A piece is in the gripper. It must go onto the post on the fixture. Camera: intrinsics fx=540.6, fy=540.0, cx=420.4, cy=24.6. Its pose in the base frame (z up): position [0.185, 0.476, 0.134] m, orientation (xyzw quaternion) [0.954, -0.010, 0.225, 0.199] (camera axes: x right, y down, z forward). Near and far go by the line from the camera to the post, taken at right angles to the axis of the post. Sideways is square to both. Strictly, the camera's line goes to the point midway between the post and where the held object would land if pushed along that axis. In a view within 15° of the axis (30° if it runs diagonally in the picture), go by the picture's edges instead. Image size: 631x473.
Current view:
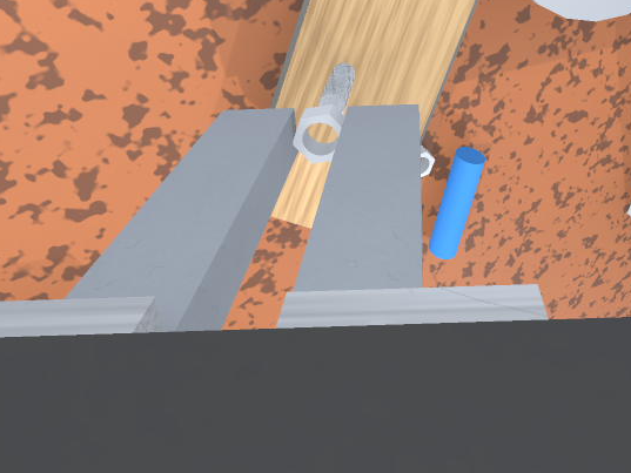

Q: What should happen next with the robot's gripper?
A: It's lined up and straight, so slide it straight on.

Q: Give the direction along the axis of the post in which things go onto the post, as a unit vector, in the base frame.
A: [0.43, -0.14, -0.89]

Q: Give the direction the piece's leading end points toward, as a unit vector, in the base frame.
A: [0.43, -0.14, -0.89]

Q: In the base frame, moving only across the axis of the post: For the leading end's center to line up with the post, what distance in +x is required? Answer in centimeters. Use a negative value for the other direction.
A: 0.0

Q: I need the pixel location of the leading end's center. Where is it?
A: (324, 127)

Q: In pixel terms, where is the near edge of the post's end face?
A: (335, 95)

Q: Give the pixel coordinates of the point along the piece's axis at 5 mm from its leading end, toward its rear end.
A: (320, 139)

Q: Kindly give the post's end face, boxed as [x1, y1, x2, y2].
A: [318, 94, 344, 118]

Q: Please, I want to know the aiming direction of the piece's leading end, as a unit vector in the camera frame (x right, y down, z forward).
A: [-0.01, -0.25, 0.97]

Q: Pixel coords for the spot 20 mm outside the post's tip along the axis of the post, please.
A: (315, 150)

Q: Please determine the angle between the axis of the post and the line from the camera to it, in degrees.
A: 25°

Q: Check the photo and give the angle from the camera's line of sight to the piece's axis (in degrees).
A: 27°

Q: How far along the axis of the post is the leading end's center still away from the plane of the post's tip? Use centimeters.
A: 1.1 cm

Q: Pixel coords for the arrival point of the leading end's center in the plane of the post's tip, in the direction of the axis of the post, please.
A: (332, 106)

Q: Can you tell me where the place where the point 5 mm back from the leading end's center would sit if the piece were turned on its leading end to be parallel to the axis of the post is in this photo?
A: (320, 139)
